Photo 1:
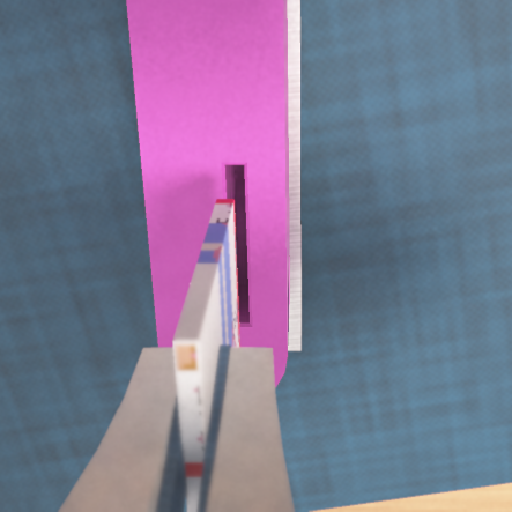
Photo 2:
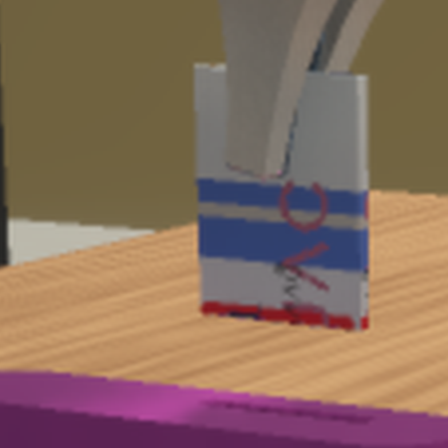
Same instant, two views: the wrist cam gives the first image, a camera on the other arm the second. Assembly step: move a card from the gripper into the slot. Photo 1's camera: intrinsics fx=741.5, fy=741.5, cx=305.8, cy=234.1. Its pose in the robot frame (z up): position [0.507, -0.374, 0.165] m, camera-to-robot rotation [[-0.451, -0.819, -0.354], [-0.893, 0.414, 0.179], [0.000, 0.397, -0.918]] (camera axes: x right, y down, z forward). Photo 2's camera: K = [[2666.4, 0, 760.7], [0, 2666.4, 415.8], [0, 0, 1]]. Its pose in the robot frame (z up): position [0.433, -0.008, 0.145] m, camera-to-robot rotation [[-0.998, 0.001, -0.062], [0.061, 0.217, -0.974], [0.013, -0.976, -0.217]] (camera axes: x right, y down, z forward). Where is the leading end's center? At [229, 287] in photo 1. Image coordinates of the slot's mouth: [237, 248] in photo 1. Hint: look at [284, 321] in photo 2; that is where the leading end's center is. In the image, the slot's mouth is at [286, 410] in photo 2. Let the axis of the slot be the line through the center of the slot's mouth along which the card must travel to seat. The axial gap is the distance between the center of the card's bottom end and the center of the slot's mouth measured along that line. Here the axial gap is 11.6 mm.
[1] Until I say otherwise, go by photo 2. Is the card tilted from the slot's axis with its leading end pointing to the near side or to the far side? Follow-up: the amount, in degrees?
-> 0°
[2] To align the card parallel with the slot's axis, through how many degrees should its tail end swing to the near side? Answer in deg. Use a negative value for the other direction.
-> 0
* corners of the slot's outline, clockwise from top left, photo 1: [224, 165], [243, 165], [249, 324], [231, 324]
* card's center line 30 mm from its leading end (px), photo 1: [197, 445]
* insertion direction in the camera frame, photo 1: [0.00, -0.40, 0.92]
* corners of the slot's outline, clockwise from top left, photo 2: [200, 403], [212, 399], [373, 418], [363, 422]
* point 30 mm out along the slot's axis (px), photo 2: [280, 178]
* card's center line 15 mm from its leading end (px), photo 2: [281, 205]
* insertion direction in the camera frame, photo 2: [-0.01, 0.98, 0.22]
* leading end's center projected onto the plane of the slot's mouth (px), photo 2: [286, 410]
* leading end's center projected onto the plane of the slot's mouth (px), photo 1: [237, 248]
